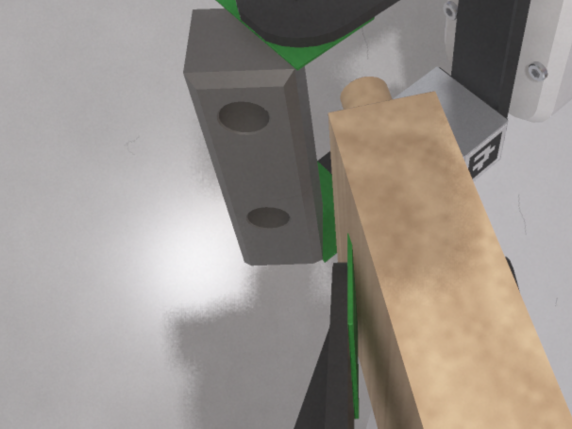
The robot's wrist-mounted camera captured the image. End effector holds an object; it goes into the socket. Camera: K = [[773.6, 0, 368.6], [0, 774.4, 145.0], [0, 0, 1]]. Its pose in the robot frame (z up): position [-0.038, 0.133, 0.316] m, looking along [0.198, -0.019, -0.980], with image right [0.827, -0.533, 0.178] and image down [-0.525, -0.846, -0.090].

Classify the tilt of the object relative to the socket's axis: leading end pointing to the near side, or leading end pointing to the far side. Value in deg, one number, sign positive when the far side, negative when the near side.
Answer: 2

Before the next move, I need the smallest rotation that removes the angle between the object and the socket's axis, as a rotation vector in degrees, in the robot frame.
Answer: [-1, -7, -11]

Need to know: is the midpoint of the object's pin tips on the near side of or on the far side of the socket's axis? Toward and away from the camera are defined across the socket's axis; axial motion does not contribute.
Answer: Near side

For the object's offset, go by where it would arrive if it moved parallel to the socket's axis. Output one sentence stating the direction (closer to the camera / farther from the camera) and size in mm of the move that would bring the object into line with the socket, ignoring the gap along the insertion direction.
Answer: Move it 9 mm farther from the camera.

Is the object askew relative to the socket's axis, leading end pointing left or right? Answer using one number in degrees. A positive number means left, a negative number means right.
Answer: 13

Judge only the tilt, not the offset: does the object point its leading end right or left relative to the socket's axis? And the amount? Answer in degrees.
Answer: 13 degrees left

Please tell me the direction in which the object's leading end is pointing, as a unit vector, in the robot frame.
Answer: [0.31, 0.78, -0.55]

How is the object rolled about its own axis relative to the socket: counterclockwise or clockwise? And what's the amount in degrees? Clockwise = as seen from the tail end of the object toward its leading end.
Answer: 1 degree clockwise

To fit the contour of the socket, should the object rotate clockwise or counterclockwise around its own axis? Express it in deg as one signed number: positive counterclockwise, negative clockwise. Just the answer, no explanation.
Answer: 1

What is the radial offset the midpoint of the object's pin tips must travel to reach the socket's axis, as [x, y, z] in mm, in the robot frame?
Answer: [-17.4, 6.1, -9.5]

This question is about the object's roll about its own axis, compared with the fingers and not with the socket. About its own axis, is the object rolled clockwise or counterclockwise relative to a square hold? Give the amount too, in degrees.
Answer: 1 degree clockwise

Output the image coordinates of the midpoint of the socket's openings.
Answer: [257, 173]

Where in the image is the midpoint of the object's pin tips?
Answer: [363, 152]

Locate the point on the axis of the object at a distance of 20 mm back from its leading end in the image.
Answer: [395, 249]

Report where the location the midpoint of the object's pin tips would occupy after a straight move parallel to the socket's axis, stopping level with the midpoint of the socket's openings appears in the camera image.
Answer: [363, 146]

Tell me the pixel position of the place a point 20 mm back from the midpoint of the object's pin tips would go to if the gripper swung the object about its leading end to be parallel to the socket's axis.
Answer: [366, 254]

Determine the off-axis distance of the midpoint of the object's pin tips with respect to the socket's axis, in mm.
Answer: 21
